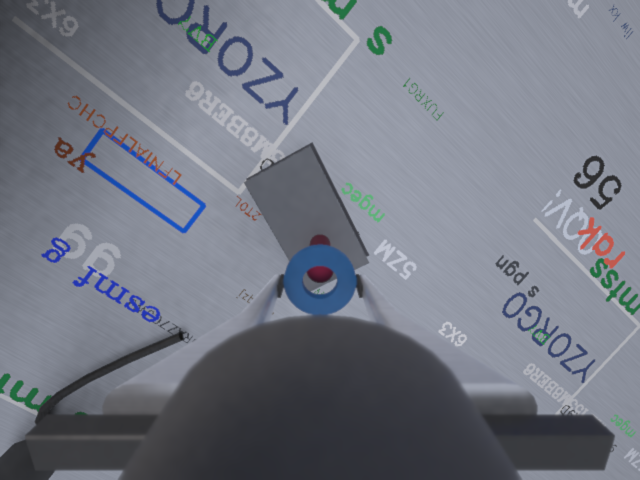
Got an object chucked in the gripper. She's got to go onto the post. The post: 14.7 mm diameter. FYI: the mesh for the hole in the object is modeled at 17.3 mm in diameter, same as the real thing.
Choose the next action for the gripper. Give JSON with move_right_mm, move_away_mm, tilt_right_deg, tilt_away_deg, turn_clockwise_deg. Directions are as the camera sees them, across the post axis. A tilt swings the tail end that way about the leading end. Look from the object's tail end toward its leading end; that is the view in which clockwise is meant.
{"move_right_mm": 0.0, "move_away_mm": -0.6, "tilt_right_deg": 0, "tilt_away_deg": 0, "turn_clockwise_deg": 0}
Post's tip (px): [320, 270]
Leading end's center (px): [319, 278]
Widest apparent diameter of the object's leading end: 70 px
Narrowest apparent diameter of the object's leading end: 65 px
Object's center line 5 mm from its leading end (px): [319, 282]
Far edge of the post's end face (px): [320, 283]
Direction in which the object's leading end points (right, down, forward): [0.00, -0.25, 0.97]
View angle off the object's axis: 22 deg
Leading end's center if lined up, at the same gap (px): [320, 277]
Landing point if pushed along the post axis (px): [319, 271]
